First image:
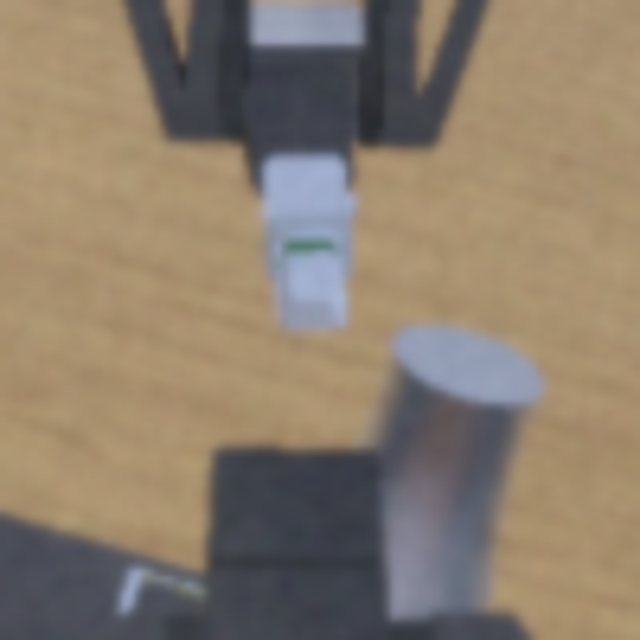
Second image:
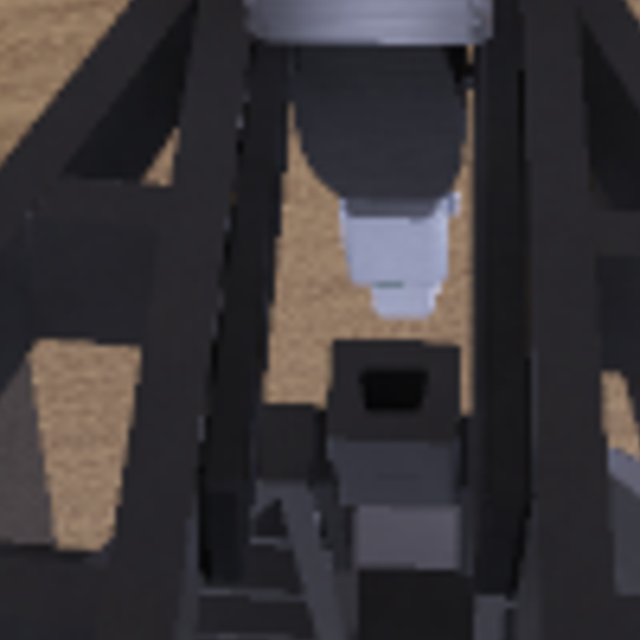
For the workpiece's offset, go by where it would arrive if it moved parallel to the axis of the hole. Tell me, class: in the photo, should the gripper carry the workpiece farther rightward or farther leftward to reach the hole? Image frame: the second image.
It should carry it farther leftward.

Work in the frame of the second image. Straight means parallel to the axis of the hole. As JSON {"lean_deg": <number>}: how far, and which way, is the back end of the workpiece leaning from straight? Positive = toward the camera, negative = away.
{"lean_deg": -2}
